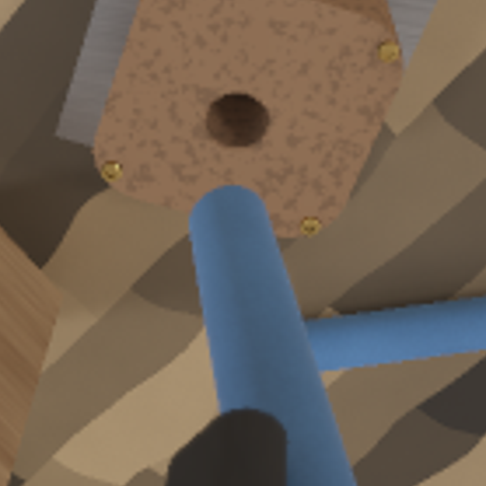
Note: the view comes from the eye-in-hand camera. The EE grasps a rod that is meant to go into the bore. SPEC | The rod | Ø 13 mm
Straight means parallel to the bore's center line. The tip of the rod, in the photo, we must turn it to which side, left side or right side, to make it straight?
right
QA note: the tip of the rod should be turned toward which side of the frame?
Right
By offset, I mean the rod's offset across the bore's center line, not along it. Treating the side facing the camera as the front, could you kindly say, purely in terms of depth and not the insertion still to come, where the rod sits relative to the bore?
In front of it
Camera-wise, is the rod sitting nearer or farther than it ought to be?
nearer
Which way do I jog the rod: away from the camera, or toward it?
away
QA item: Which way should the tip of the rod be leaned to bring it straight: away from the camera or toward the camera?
The tip should be leaned 7° toward the camera.
